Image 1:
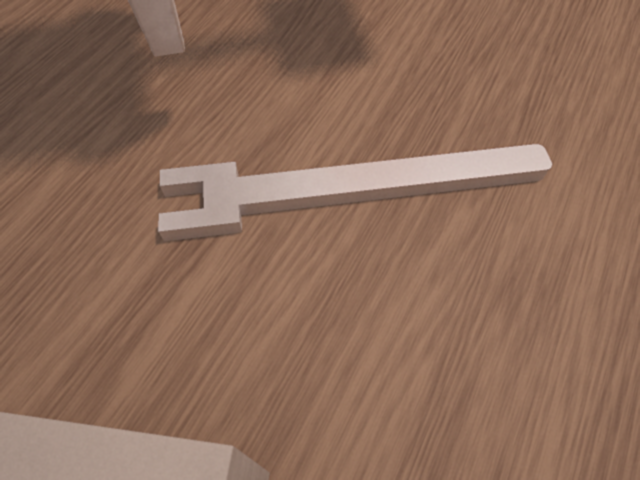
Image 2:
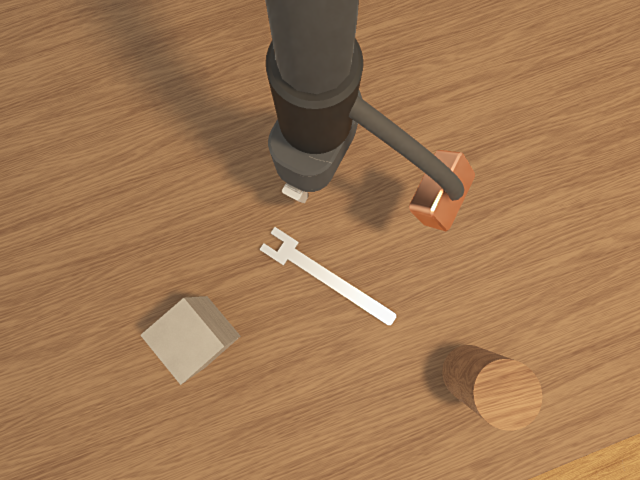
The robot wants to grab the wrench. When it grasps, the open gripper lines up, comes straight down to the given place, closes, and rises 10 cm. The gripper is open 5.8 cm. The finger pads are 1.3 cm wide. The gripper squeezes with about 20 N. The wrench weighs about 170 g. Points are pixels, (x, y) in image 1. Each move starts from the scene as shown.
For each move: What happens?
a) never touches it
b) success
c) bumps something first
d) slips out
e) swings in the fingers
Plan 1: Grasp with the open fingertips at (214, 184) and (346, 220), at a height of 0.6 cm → c
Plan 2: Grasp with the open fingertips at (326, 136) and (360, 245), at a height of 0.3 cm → b
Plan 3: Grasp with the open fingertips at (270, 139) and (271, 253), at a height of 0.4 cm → b
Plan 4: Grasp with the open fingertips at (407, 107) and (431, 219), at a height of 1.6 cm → a
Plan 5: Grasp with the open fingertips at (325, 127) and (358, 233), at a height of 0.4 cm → b
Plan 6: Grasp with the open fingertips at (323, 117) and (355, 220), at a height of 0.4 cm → b
